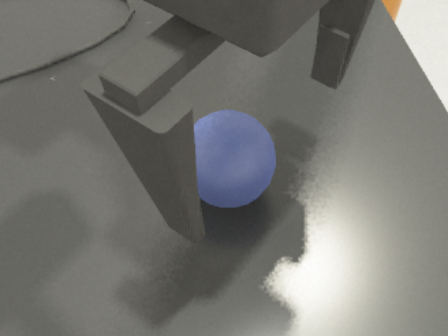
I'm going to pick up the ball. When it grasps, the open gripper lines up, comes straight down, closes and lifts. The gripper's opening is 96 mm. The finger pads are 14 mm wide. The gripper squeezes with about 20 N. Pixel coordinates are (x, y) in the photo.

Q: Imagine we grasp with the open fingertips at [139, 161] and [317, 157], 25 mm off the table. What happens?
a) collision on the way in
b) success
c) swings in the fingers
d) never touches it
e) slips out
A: b
